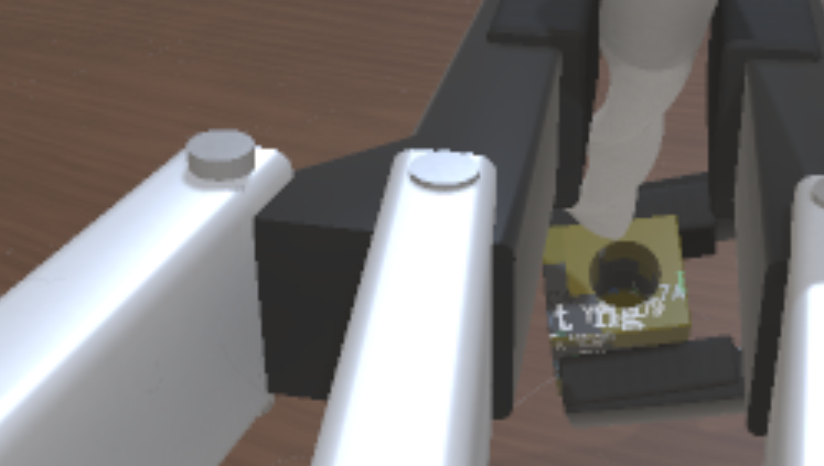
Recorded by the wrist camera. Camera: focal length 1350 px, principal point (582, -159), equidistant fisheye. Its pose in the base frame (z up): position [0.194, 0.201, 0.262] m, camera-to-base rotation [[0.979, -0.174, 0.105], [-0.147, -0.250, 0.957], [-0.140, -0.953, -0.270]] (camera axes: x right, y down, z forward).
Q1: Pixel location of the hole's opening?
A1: (625, 274)
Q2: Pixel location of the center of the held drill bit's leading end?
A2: (593, 213)
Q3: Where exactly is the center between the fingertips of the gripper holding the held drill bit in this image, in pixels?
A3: (656, 10)
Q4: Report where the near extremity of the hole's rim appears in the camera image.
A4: (625, 308)
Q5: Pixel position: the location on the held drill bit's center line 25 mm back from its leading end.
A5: (611, 156)
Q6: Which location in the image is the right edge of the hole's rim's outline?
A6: (661, 274)
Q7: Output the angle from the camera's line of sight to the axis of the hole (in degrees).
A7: 18
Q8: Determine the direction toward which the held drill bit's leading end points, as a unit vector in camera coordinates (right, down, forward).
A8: [-0.08, 0.55, 0.83]
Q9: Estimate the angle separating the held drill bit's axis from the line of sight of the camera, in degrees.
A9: 18
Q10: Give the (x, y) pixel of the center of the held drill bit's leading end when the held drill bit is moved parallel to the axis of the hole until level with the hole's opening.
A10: (595, 258)
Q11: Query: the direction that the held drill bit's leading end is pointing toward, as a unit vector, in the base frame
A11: [-0.09, 0.67, -0.73]
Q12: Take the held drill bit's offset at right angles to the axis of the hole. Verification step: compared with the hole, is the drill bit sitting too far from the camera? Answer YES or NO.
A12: YES
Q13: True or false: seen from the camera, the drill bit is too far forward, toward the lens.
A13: False
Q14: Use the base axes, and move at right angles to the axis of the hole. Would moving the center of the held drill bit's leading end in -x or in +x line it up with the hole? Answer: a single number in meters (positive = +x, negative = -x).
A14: 0.0041
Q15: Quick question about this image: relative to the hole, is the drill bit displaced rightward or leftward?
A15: It's displaced leftward.
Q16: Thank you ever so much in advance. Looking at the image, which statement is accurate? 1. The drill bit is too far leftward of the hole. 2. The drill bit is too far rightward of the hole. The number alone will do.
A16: 1
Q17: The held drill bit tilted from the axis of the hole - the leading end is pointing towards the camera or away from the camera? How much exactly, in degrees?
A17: 3 deg away
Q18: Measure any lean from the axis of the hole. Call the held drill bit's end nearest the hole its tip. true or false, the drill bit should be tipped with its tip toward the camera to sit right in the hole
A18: true
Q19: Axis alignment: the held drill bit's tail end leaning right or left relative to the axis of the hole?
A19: right
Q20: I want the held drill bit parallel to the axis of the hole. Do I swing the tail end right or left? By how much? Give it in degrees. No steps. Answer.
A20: 6 deg left
